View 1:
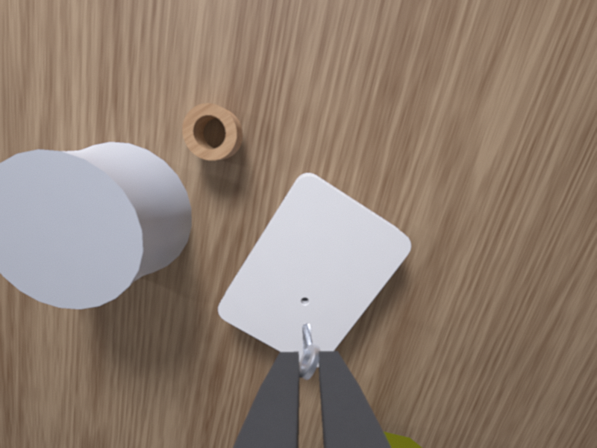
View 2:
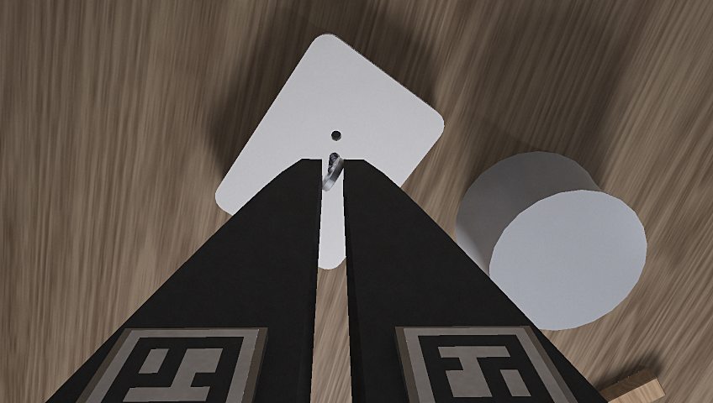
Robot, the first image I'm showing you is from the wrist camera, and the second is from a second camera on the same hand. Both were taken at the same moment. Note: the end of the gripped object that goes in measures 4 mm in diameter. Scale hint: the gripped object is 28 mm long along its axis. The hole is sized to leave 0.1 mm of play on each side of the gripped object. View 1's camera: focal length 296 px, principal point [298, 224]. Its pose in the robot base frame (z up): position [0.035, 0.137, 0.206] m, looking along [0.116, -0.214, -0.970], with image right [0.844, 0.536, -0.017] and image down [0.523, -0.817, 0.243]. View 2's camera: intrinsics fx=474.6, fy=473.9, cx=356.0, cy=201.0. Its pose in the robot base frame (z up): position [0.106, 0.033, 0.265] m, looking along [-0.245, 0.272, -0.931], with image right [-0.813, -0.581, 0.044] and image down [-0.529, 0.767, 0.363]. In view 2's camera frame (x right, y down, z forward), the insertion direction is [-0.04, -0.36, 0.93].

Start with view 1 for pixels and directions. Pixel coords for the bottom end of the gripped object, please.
[306, 327]

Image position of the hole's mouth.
[304, 301]

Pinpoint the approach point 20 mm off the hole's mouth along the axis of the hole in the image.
[305, 322]

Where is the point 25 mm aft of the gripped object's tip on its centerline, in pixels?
[309, 367]

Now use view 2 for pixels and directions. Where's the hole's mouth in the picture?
[336, 135]

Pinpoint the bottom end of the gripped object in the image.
[334, 157]

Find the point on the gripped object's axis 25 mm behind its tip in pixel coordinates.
[332, 177]

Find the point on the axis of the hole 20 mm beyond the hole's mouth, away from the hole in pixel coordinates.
[336, 147]

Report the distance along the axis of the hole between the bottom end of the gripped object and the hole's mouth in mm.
26.9 mm

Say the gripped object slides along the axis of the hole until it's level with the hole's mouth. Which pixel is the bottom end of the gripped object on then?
[334, 140]

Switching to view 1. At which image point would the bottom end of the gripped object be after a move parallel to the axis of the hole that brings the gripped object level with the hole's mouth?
[306, 297]

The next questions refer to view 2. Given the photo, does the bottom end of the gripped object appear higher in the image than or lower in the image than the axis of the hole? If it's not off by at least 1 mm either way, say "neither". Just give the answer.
lower

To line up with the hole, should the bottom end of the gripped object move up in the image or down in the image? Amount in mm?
up, 2.1 mm

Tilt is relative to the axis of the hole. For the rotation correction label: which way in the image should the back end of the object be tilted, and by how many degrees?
Right, 2°

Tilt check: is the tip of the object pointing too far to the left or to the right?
right
